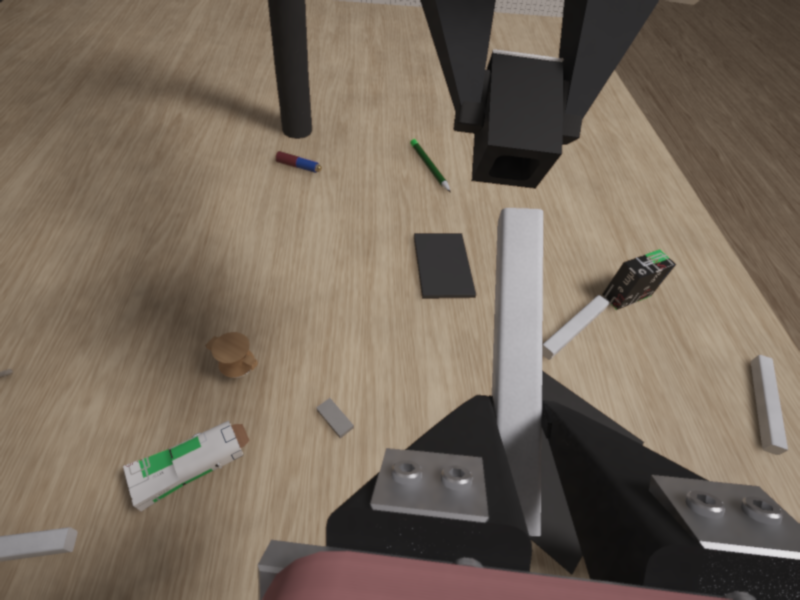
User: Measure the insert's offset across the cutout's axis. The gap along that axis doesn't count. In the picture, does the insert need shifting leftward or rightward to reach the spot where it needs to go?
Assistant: It needs shifting leftward.

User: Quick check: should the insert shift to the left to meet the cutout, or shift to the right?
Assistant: It should shift to the left.

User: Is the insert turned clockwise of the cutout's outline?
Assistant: No.

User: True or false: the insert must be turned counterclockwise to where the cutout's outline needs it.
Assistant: False

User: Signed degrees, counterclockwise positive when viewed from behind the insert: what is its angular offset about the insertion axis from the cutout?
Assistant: +8.9

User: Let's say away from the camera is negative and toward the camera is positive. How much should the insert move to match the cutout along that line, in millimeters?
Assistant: -3.3 mm

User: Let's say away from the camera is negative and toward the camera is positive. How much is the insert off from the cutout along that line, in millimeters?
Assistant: +3.3 mm

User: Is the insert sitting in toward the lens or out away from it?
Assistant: in
